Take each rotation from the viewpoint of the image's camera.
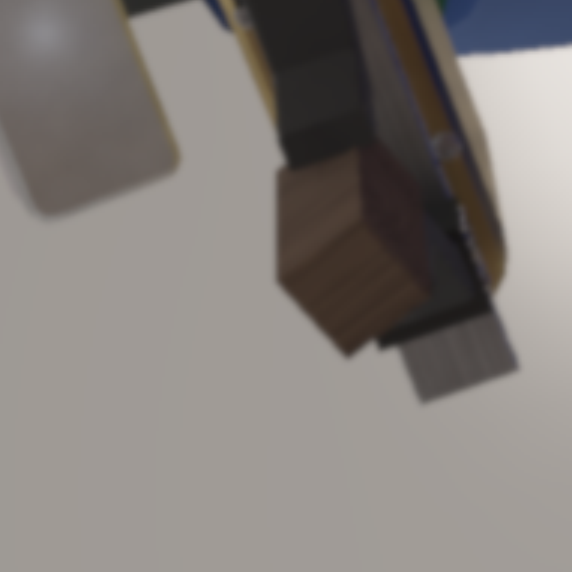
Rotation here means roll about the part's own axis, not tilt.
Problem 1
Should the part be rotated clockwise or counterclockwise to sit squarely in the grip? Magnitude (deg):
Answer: 19 degrees clockwise
